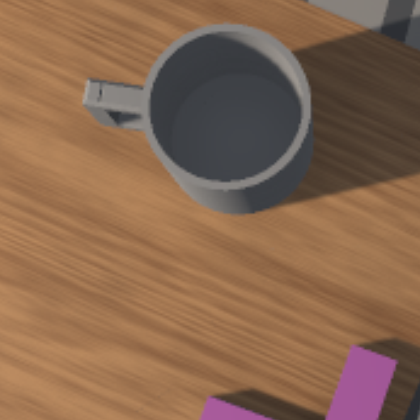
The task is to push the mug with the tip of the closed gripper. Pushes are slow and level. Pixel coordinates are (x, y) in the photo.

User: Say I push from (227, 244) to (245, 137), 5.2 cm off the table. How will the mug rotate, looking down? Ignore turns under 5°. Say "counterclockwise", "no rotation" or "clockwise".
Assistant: counterclockwise
